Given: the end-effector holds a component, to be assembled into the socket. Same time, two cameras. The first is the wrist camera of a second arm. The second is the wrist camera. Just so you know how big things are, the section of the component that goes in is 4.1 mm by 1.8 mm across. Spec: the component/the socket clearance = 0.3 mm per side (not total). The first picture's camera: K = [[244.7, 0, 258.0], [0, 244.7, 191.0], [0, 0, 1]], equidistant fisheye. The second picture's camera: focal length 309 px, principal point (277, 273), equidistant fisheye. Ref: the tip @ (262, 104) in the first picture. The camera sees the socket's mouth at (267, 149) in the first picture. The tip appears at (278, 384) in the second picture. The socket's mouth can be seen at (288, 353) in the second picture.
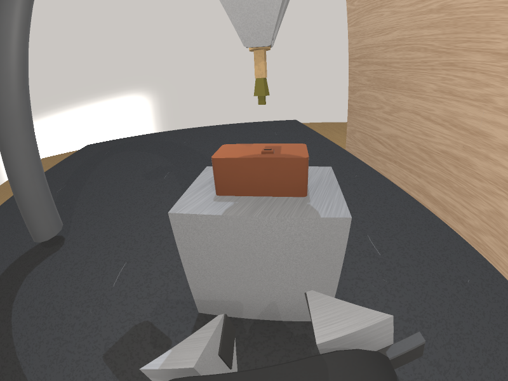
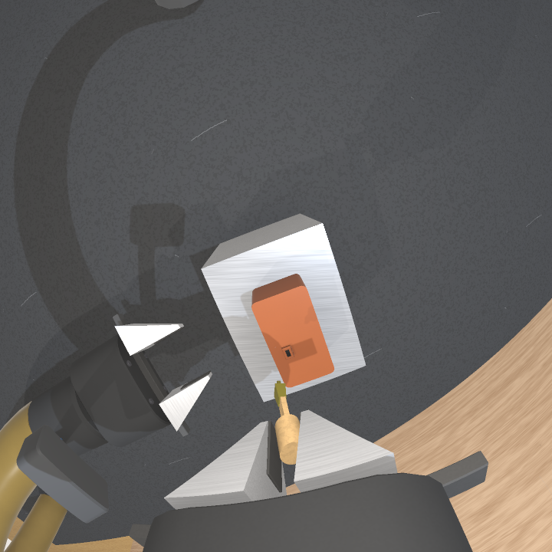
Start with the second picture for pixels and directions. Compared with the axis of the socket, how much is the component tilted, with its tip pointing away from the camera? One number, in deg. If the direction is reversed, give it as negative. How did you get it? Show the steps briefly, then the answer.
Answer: Tip at (278, 384)
30 mm back along its center line: (286, 422)
If it were straight, that would be at (283, 424)
The difference has a component of 0.7 px closer to the camera
At about 1.73 px/mm, that's 0.7 / 1.73 = 0.4 mm
Its rear end leans asin(0.4 / 30) = 1° that way, so its tip points farther from the camera
Final answer: 1
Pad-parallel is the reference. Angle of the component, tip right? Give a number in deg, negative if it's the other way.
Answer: -7
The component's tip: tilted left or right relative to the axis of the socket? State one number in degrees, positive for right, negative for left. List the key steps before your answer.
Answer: Tip at (278, 384)
30 mm back along its center line: (286, 422)
If it were straight, that would be at (283, 424)
The difference has a component of 3.5 px right
At about 2.44 px/mm, that's 3.5 / 2.44 = 1.4 mm
Its rear end leans asin(1.4 / 30) = 3° that way, so its tip points left
Final answer: -3
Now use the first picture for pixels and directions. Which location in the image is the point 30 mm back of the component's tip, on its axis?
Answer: (259, 53)
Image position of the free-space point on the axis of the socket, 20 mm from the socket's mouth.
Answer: (266, 118)
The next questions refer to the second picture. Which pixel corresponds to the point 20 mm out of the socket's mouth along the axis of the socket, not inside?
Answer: (291, 371)
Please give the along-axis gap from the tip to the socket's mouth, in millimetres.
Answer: 29.2 mm
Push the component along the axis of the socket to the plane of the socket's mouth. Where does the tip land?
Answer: (274, 355)
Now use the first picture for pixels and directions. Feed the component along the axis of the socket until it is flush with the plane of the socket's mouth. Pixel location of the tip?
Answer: (264, 153)
